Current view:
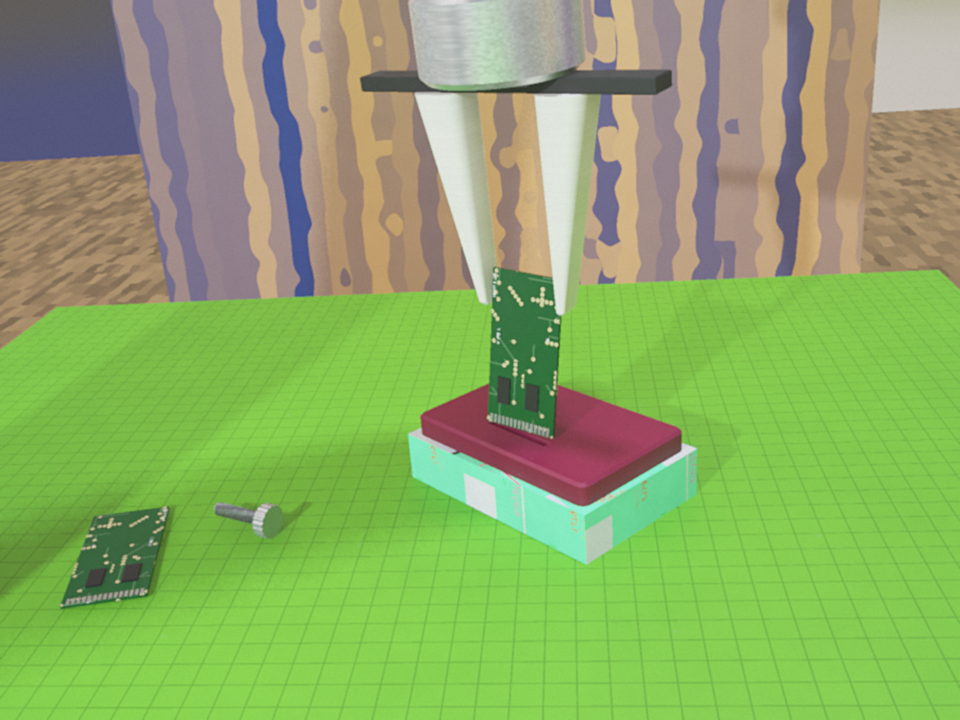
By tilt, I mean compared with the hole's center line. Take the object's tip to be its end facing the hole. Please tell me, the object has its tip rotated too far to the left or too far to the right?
Too far to the left.

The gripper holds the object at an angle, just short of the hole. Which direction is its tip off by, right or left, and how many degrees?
Left, 6 degrees

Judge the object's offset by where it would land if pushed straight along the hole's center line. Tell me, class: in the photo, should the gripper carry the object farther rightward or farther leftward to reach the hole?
It should carry it farther leftward.

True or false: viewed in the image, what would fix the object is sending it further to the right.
False

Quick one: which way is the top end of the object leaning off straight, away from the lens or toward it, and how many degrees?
Away from the lens, 5°

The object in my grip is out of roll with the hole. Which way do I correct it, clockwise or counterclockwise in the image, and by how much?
Clockwise, by 13°.
